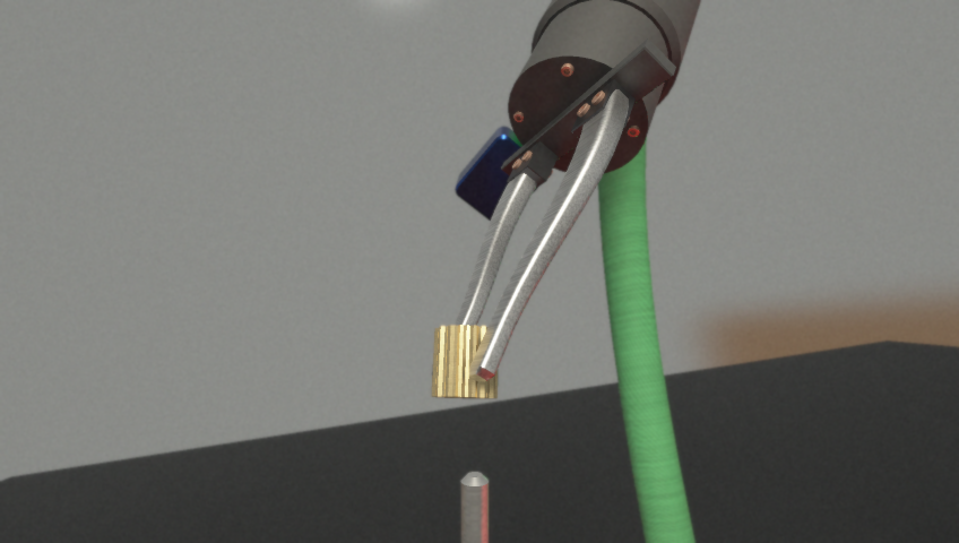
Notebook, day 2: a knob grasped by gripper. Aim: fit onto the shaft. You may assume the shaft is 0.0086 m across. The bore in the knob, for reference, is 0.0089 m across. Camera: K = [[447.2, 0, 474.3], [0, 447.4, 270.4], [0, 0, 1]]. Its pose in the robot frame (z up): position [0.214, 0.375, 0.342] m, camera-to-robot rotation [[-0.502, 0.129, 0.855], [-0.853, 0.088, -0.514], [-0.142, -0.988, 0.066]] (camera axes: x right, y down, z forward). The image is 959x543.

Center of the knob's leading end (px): (464, 397)
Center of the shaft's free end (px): (474, 474)
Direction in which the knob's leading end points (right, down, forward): [-0.02, 0.95, -0.30]
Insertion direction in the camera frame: [0.00, 1.00, -0.08]
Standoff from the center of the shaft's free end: 24 mm
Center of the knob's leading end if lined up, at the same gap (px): (474, 396)
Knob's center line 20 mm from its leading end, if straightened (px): (464, 332)
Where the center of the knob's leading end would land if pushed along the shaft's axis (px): (464, 477)
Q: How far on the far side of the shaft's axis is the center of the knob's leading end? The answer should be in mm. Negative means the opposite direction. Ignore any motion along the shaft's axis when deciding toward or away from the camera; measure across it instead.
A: -2
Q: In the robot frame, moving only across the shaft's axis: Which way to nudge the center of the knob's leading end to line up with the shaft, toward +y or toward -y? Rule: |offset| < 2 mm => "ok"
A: -y
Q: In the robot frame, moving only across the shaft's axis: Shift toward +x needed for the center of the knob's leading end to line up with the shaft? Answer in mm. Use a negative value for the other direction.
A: 0
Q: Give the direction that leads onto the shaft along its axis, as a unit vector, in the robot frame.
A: [0.06, 0.13, -0.99]
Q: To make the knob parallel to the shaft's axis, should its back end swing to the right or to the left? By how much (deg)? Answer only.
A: Left, 2°
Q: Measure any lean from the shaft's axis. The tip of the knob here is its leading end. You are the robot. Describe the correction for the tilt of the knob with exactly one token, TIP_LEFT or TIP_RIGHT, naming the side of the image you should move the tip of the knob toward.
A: TIP_RIGHT
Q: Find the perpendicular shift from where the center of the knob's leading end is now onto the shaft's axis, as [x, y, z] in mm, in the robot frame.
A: [0.4, -3.9, -0.5]
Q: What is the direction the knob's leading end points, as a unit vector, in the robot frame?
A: [-0.12, 0.26, -0.96]
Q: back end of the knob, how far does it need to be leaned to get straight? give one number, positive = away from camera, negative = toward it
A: -13°
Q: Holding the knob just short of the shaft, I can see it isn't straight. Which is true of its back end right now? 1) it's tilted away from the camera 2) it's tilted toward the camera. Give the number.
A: 1
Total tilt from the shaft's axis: 13°
